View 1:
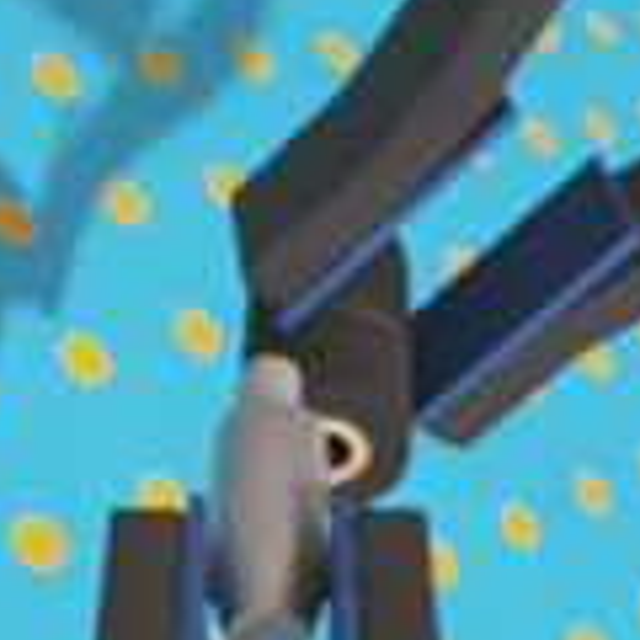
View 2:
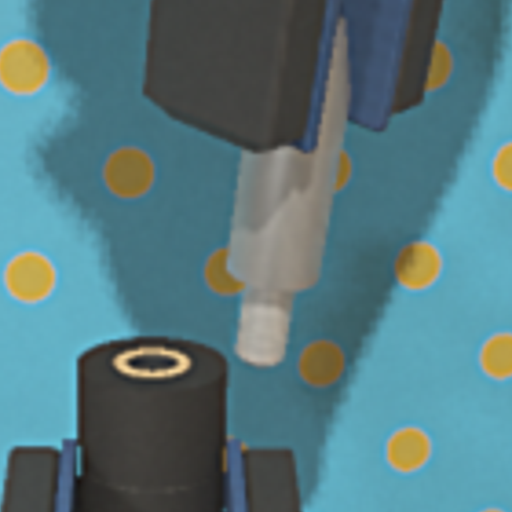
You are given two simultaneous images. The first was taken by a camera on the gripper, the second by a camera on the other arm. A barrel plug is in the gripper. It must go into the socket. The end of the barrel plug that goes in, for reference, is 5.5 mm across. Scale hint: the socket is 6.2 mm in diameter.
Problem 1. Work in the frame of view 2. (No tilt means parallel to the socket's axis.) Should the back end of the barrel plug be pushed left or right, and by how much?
Left, 5°
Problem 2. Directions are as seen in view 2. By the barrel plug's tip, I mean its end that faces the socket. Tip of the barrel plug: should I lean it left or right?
Right.
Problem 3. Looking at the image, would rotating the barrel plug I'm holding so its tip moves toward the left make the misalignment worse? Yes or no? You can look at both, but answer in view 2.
Yes
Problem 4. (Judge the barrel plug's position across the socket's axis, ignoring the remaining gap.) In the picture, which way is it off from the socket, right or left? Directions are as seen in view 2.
right
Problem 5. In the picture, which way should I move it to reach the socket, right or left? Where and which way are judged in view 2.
left
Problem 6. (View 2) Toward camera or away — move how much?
4.1 mm away from the camera.
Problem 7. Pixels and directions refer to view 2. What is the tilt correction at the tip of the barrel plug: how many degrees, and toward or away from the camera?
8° toward the camera
